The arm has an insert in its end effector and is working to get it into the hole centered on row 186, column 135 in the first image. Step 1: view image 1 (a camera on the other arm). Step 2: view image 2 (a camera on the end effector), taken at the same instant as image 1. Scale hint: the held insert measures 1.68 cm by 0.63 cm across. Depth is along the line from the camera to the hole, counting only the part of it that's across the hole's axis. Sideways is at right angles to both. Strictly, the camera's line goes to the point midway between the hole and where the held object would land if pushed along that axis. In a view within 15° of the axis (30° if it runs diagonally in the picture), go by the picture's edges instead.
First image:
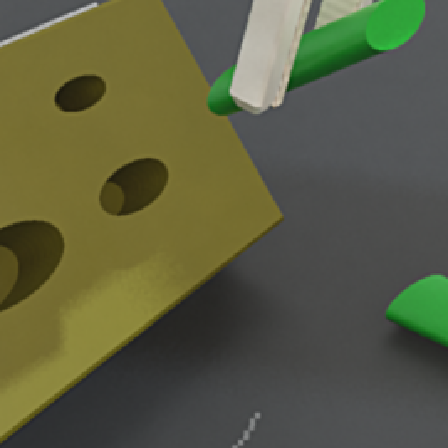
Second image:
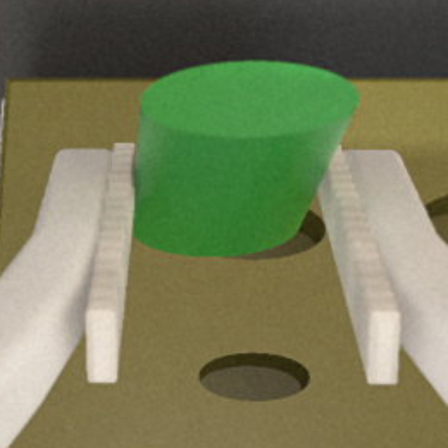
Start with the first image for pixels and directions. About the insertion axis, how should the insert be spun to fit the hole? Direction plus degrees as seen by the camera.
CW 3.4°
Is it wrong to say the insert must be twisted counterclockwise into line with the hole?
Yes
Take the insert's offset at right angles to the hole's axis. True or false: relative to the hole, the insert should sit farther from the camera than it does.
False
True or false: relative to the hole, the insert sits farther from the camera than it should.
True
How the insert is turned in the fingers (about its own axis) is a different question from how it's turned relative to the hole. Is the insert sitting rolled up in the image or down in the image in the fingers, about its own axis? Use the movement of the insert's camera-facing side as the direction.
down
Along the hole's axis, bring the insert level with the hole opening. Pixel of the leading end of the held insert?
(134,145)
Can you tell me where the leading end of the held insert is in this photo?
(239,87)
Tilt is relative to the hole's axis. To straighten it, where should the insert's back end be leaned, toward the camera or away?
It should be leaned away from the camera.
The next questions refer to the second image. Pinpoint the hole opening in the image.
(250,228)
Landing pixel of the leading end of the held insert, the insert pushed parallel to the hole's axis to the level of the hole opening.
(211,276)
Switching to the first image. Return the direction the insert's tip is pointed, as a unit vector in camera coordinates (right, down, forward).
[-0.73, 0.21, 0.64]
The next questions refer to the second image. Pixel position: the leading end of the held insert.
(215,225)
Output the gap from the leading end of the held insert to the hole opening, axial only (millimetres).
24.2 mm
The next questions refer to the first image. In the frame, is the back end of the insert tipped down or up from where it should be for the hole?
down
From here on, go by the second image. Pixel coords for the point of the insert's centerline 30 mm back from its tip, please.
(250,99)
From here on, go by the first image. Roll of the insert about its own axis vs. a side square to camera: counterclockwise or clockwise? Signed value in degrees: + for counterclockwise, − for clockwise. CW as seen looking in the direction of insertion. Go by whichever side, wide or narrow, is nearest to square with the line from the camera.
7.8
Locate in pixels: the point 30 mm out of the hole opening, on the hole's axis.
(269,116)
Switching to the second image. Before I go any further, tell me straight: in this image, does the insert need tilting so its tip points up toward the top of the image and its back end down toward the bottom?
Yes
